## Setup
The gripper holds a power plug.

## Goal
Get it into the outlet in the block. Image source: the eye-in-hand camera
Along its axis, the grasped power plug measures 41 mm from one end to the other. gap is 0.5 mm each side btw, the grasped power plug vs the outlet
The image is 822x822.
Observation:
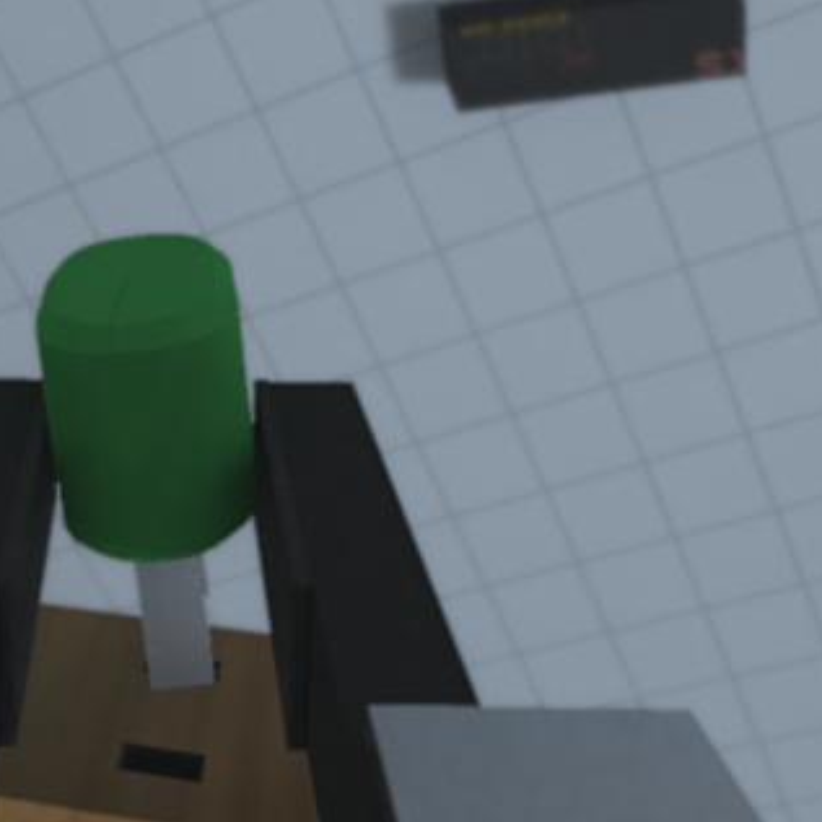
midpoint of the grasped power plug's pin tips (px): (181, 638)
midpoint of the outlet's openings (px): (172, 711)
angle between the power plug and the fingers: 89.4 degrees
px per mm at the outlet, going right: 9.9
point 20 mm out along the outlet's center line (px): (174, 531)
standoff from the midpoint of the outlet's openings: 3.8 mm
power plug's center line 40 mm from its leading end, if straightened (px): (186, 278)
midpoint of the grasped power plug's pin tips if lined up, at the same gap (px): (173, 678)
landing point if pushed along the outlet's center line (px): (181, 670)
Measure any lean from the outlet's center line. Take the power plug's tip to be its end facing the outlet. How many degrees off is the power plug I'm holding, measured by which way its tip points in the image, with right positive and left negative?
7.2°
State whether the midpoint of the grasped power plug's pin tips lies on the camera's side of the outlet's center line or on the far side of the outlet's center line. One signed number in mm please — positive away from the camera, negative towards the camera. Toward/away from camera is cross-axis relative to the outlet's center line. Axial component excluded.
5.8
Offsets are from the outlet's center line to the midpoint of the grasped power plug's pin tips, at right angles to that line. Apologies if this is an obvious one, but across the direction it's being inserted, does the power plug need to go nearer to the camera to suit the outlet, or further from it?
nearer
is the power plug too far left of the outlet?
no
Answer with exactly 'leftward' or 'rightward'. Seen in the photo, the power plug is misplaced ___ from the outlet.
rightward
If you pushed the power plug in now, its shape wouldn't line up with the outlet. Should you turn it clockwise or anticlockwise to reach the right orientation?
Turn it clockwise.
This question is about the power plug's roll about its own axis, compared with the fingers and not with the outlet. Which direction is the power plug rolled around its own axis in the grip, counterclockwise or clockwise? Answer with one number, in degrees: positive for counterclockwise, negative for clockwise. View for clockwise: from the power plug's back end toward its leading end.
0.0
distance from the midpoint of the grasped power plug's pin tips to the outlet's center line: 5.9 mm
